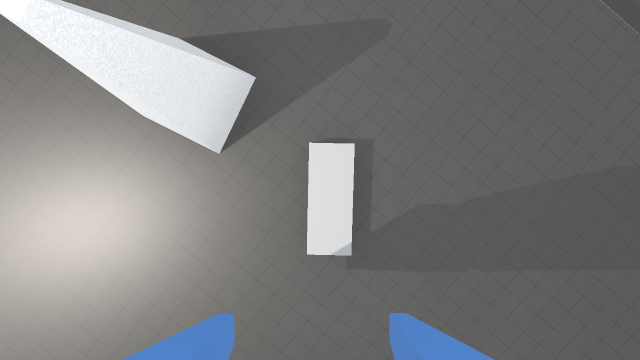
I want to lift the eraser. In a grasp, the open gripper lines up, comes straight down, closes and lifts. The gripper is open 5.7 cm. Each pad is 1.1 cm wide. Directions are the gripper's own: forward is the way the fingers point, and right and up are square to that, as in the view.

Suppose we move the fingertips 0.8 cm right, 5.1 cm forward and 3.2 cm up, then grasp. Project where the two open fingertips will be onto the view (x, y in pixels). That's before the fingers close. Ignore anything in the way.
[275, 217] and [385, 216]

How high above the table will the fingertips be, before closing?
0.5 cm

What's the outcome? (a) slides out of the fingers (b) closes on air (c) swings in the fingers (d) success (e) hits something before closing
d
